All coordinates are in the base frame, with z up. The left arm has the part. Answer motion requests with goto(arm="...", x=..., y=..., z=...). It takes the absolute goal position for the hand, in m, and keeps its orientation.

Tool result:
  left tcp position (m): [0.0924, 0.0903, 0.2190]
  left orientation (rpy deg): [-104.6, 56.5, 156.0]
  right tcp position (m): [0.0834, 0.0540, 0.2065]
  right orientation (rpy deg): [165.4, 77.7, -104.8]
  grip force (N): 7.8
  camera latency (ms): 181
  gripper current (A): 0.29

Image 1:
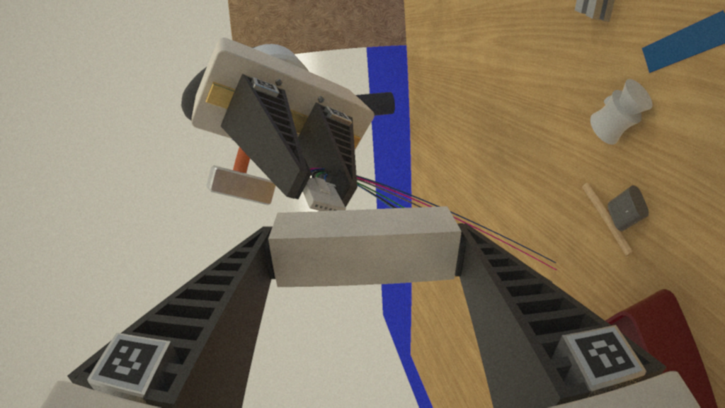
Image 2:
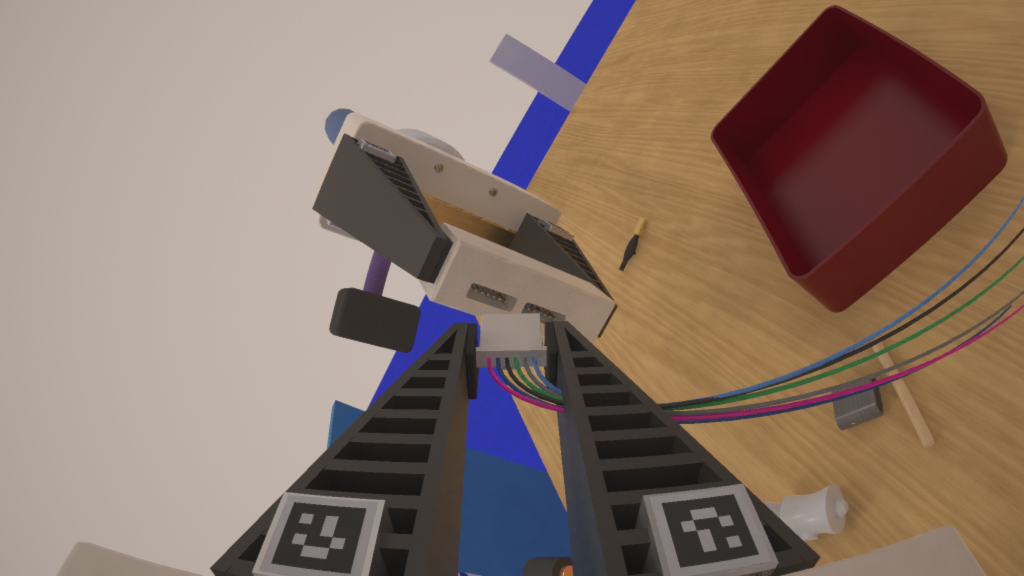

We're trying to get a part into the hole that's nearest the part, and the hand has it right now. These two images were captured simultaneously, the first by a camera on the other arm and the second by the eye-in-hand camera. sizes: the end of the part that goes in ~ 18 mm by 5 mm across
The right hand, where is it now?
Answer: [0.0834, 0.0540, 0.2065]
